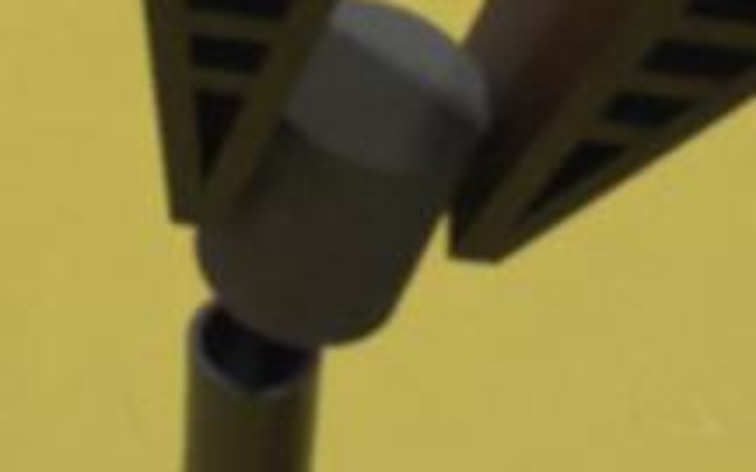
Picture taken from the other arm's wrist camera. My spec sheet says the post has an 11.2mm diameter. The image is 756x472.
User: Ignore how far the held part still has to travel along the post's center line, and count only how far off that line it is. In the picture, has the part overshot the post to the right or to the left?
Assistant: It has overshot to the right.

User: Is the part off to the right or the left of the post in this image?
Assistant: The right

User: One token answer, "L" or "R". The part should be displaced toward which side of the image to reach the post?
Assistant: L

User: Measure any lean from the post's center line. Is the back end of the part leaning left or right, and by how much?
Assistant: Right, 12.9°

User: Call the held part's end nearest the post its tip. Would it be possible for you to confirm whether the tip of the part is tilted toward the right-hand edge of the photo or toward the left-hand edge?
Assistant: It is tilted toward the left-hand edge.
